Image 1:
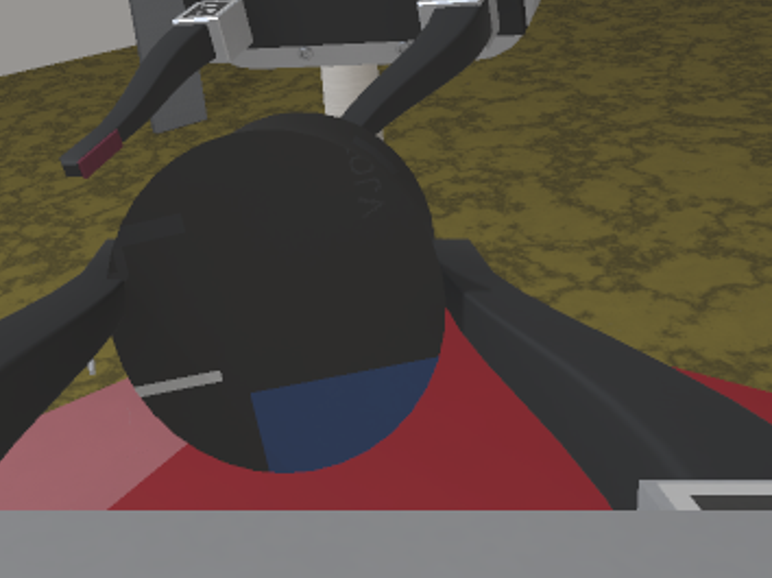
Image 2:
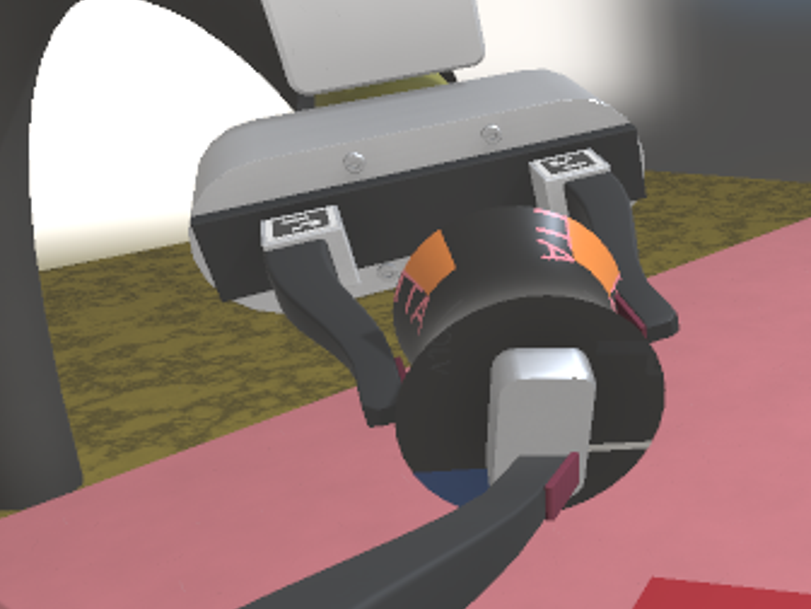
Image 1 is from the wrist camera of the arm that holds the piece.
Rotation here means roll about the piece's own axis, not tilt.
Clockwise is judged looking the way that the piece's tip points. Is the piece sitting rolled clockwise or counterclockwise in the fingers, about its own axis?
Counterclockwise
